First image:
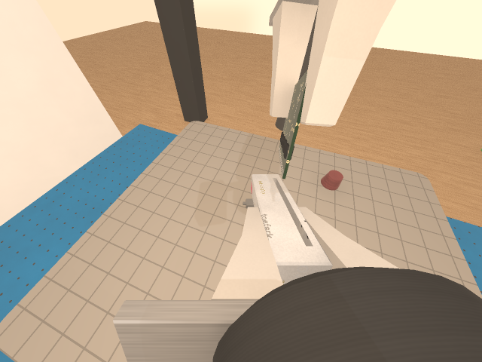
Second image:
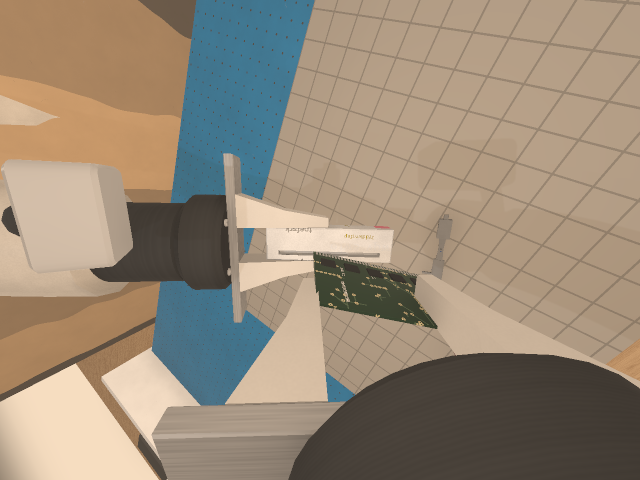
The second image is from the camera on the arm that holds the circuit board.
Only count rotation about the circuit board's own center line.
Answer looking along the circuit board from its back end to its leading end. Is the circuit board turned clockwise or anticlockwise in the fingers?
clockwise
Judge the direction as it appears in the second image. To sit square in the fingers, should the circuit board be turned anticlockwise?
yes
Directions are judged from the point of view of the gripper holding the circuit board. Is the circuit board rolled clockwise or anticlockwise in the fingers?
clockwise
